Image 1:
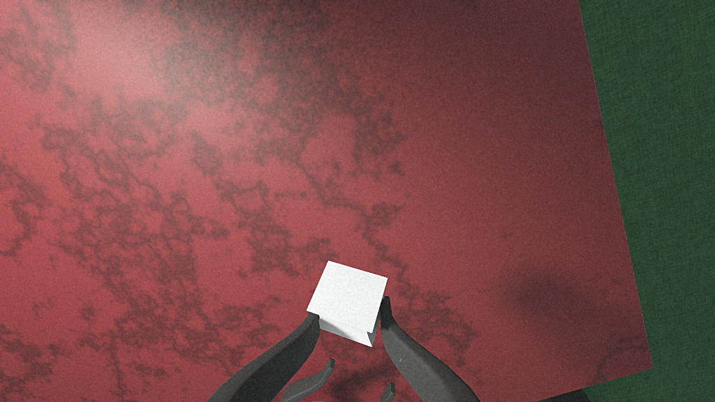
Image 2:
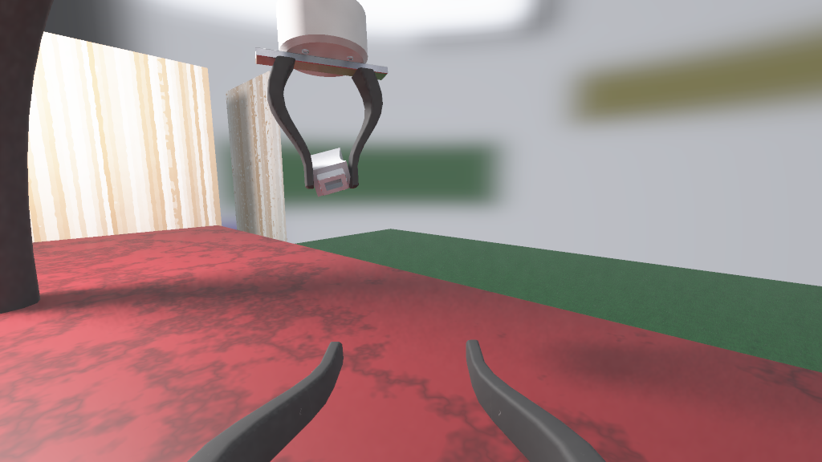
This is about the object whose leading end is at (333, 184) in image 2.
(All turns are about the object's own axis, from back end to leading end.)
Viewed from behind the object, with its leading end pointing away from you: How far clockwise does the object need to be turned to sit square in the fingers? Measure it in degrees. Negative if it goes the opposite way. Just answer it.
-19
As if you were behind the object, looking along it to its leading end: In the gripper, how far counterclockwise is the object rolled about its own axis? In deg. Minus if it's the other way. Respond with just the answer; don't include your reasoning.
-19
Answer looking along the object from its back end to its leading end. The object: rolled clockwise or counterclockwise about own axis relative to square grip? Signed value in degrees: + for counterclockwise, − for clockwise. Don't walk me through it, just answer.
-19
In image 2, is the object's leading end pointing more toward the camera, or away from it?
toward
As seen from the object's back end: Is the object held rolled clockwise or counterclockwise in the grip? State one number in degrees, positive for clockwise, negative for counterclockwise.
19
